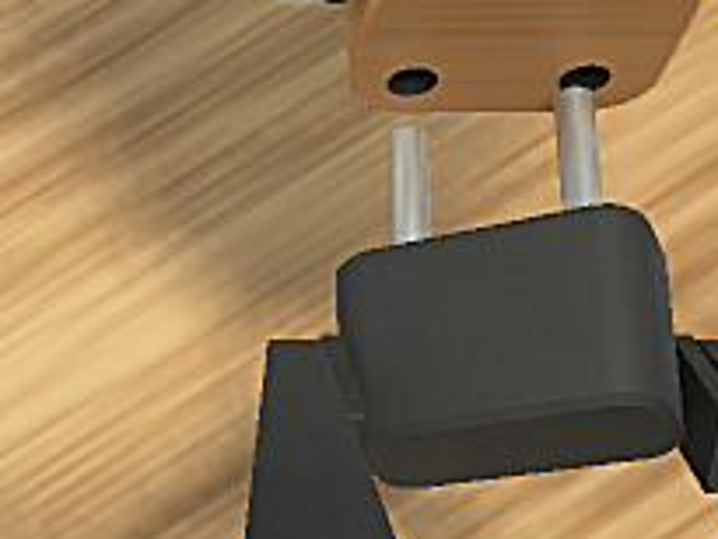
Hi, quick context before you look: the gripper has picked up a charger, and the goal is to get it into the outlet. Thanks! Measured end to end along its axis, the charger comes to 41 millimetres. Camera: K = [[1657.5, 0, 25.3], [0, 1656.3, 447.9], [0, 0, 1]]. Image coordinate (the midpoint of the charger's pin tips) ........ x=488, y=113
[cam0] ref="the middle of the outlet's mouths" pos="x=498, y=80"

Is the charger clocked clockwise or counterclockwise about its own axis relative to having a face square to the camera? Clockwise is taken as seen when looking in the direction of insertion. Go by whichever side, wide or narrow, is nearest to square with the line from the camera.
counterclockwise
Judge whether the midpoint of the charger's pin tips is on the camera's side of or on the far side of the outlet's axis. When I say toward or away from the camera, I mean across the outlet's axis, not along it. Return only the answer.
far side
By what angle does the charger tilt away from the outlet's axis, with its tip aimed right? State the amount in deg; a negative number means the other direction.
1.5
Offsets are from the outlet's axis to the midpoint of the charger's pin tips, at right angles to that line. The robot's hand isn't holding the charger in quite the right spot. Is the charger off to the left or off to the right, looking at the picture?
It's off to the left.
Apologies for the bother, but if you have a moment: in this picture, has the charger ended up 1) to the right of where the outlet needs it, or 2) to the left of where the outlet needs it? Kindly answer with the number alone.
2
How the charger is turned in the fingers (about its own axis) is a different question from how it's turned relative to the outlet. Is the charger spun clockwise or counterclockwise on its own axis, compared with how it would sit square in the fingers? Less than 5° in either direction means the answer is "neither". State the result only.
counterclockwise
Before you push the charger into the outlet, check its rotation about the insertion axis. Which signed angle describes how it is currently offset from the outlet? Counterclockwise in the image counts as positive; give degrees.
+26.9°
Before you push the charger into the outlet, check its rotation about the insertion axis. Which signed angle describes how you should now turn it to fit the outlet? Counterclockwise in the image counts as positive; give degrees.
-26.9°
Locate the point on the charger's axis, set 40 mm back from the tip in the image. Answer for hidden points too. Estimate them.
x=510, y=440
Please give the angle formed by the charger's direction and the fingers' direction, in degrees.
38.9°
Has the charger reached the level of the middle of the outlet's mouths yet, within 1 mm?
yes
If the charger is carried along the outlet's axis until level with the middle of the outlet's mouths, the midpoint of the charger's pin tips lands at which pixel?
x=487, y=109
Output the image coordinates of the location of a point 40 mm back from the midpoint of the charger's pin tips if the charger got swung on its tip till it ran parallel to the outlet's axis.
x=519, y=436
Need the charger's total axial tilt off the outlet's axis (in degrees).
2.1°
